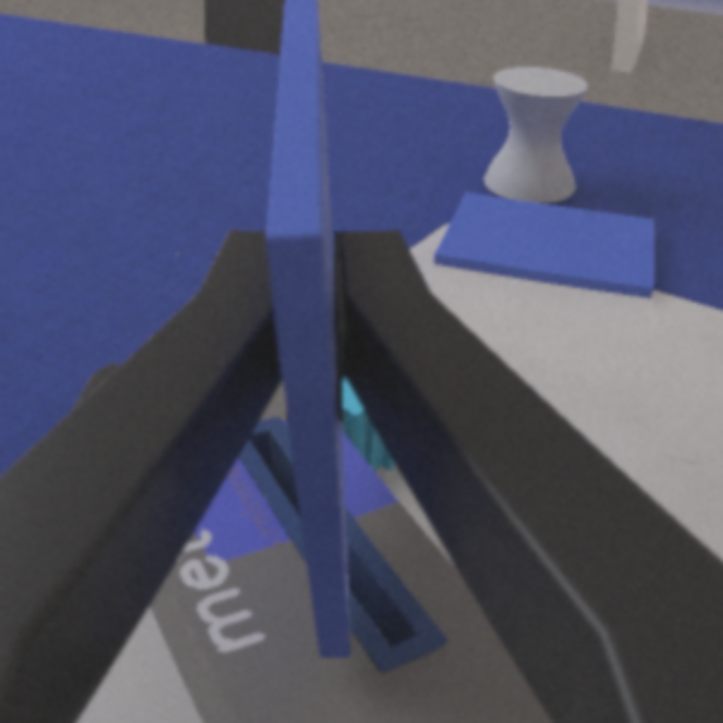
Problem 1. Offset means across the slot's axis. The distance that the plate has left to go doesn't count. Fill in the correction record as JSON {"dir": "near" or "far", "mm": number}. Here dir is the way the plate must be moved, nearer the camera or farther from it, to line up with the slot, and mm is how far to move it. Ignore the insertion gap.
{"dir": "far", "mm": 3}
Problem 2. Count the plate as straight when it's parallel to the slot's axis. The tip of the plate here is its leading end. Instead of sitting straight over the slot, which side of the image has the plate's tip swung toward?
Right
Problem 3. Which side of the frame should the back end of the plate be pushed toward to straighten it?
Right
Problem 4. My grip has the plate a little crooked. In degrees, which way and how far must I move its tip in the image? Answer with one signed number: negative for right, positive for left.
4°
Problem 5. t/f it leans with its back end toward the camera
true
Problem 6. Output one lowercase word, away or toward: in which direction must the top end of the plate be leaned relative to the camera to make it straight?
away
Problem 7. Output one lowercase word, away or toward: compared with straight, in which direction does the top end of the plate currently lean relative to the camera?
toward
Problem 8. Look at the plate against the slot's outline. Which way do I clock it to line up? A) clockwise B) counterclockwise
B
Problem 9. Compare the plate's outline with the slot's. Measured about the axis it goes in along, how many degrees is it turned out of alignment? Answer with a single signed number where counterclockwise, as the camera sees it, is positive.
-26 degrees
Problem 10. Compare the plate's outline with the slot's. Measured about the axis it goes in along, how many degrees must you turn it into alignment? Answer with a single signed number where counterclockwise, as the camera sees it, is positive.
+26 degrees
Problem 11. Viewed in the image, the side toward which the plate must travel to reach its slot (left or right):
Left
